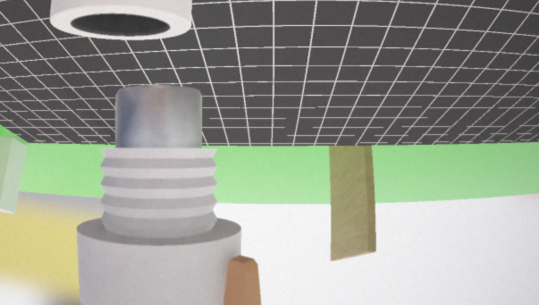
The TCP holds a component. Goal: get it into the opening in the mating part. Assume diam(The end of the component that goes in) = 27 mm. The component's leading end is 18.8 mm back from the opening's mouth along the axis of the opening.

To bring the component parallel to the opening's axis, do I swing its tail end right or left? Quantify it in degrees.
left, 1°
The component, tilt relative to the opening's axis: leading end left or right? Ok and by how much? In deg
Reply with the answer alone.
left, 1°
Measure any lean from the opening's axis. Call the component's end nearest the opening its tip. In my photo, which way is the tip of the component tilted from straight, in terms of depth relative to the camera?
Away from the camera
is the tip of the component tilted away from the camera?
yes
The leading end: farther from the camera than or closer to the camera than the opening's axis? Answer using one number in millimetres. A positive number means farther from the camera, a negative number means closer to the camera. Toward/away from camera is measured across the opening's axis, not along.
7
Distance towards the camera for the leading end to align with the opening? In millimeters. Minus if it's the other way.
7
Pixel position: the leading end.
[158, 91]
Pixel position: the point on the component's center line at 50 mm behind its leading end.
[159, 250]
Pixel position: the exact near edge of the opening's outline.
[118, 14]
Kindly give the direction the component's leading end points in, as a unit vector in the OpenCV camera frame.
[0.00, -1.00, 0.07]
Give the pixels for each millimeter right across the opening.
3.3
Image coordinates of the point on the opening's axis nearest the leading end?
[117, 88]
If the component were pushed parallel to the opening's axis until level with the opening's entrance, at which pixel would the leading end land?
[160, 32]
